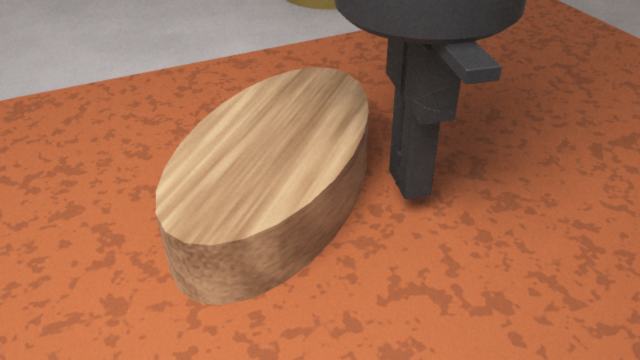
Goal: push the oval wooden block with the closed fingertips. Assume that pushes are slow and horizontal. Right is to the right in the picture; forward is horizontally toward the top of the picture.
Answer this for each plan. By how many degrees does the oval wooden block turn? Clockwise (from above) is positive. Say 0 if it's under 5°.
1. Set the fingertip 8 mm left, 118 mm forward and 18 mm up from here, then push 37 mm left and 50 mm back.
0
